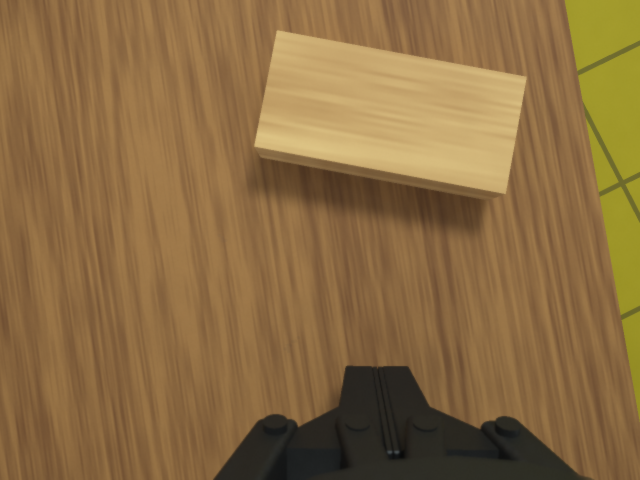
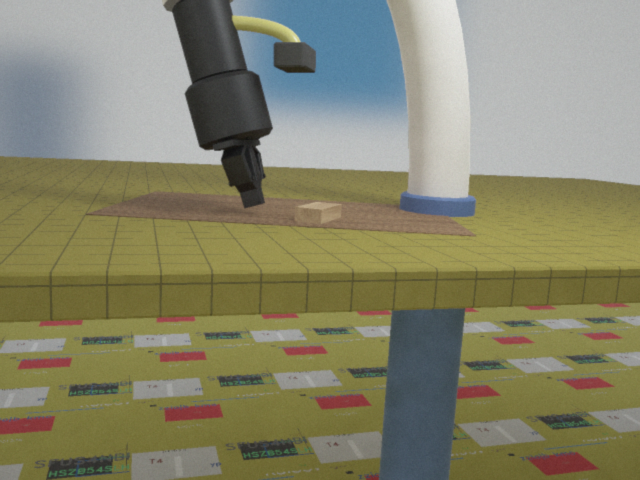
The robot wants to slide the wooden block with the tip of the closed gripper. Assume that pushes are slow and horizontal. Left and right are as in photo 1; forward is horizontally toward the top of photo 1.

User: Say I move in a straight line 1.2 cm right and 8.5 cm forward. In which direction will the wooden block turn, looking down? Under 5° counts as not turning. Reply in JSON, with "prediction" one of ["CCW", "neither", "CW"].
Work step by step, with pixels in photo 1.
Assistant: The push goes from (375, 401) to (424, 41).
In photo 1, it goes mostly up.
The center of mass is at (387, 119).
The push's line passes right of the center of mass.
Pushing up, right of the center of mass, turns it counterclockwise.
Answer: {"prediction": "CCW"}

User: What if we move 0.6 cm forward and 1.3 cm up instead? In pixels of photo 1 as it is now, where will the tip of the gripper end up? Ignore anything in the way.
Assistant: (381, 390)

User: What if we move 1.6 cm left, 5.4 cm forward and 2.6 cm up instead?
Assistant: (306, 153)
